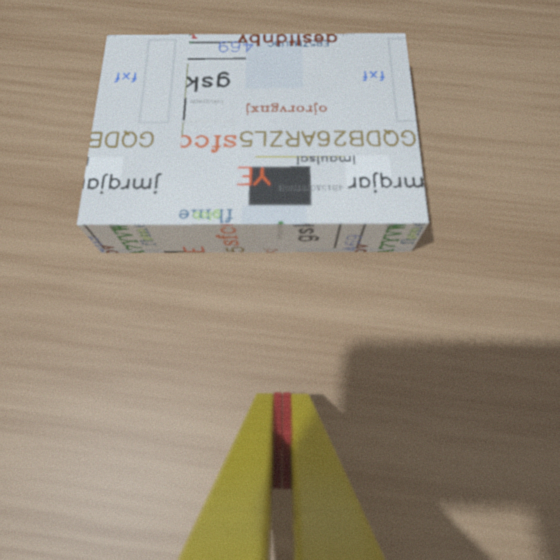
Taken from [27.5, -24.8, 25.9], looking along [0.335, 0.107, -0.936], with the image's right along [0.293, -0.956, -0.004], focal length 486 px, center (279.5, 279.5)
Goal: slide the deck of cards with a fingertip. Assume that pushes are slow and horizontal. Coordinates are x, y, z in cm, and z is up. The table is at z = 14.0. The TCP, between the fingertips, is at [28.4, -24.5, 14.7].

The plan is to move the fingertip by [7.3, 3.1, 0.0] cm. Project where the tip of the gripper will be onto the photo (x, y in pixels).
[252, 126]

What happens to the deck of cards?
It slides along with almost no turn.

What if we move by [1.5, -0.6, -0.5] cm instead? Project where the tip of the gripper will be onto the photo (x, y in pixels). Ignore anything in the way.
[323, 364]

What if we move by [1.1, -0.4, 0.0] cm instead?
[314, 375]

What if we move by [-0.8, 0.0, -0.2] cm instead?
[272, 453]
